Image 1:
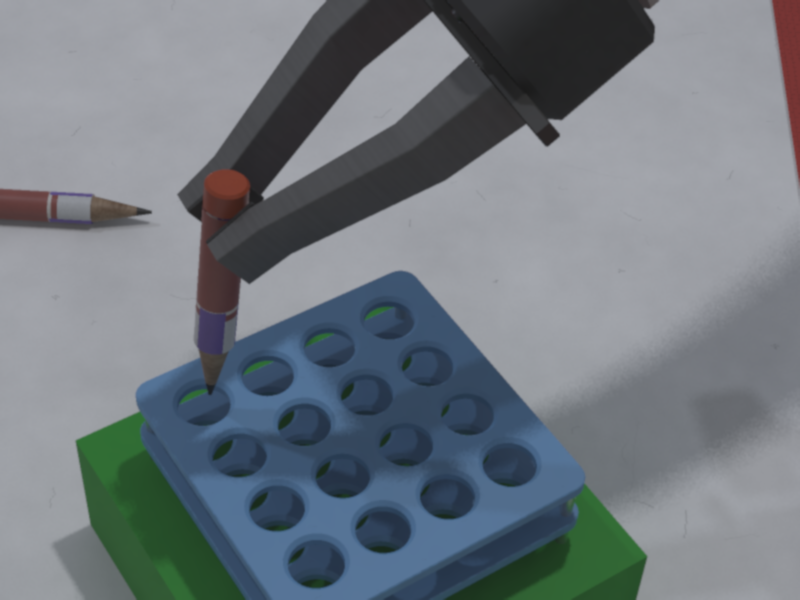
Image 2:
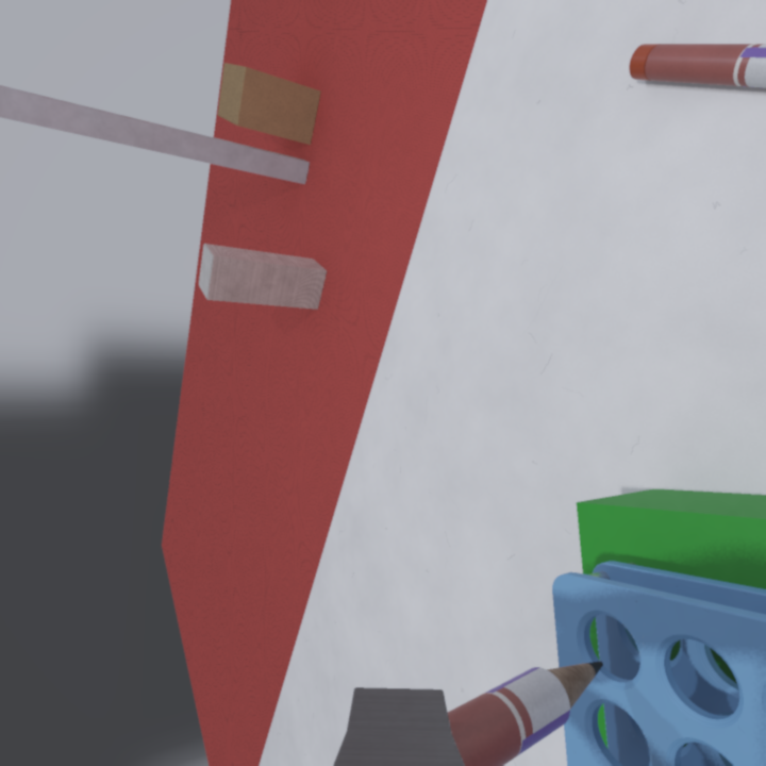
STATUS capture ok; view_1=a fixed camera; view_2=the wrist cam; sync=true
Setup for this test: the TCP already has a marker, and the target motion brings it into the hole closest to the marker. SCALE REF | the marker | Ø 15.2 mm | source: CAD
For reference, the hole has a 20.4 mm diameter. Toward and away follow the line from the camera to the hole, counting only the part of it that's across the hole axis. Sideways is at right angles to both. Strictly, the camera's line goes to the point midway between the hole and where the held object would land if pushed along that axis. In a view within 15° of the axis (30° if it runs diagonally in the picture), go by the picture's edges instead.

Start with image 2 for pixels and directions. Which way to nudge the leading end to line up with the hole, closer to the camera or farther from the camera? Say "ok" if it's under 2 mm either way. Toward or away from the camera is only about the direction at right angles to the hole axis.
ok
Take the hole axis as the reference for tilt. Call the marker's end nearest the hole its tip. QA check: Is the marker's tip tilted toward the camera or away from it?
The tip is tilted 5.5° away from the camera.
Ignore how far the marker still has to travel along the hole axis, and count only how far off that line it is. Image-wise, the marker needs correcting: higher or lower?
Higher
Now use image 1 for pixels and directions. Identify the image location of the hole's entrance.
(203, 402)
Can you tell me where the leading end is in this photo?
(210, 393)
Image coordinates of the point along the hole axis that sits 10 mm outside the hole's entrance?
(202, 385)
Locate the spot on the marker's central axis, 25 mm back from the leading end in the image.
(213, 348)
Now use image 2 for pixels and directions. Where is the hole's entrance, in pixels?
(607, 649)
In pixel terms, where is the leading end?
(600, 663)
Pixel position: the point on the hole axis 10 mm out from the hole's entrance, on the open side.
(587, 657)
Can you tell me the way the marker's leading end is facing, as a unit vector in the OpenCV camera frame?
[0.78, 0.02, 0.62]
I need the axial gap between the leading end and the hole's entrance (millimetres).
6
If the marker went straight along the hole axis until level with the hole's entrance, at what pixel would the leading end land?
(613, 658)
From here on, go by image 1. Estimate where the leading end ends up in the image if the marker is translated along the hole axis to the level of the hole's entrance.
(210, 404)
